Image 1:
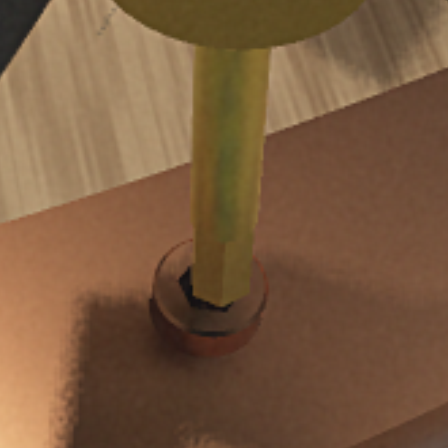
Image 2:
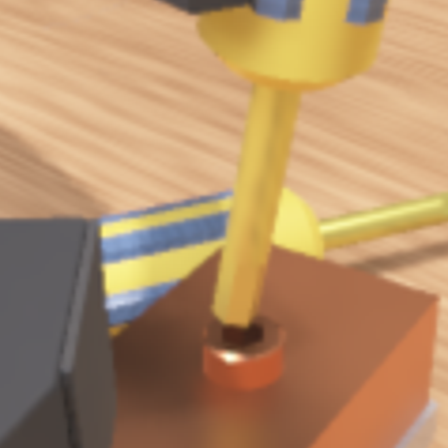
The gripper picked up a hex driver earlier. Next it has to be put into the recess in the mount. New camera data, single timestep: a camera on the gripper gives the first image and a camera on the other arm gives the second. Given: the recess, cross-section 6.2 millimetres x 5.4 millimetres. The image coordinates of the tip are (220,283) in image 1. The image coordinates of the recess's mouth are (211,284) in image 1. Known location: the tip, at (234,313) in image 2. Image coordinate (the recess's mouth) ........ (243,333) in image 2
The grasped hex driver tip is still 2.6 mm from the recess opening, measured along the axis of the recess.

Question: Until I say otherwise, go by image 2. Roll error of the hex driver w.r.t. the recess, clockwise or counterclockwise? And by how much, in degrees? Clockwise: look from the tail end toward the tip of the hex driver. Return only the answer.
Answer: 24 deg clockwise
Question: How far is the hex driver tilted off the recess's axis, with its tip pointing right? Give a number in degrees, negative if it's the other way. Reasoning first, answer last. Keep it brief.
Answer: Tip at (234,313)
30 mm back along its center line: (272,113)
If it were straight, that would be at (234,99)
The difference has a component of 38.4 px right
At about 8.71 px/mm, that's 38.4 / 8.71 = 4.4 mm
Its tail end leans asin(4.4 / 30) = 8° that way, so its tip points left
Answer: -8
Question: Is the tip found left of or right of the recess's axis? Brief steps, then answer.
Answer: Tip at (234,313), recess at (243,333)
Gap along the axis ≈ 2.6 mm
Pushed straight in, it lands at (234,330)
Its miss has a component of 8.6 px left
Scale that way ≈ 7.76 px/mm
Offset = 8.6 / 7.76 = 1.1 mm
Answer: left
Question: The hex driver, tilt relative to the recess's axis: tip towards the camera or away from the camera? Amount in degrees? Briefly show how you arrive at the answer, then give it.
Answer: If it were straight, the hex driver would be seen about 56° from end-on
It's seen about 51° from end-on
Its tail end leans 56 - 51 = 5° towards the camera, so its tip points away from the camera
Answer: 5 deg away
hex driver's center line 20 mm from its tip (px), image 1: (227,138)
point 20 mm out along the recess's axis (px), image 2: (243,197)
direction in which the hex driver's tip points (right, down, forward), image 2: [-0.16, 0.77, 0.62]
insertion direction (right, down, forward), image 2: [-0.01, 0.83, 0.56]
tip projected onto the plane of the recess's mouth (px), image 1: (216,296)
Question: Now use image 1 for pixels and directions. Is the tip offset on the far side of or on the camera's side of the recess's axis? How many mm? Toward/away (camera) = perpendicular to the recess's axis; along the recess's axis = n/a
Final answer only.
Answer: 1.1 mm to the camera's side
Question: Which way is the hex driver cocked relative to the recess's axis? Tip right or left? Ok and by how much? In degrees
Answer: 6 deg right
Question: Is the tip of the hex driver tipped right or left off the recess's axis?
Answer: right
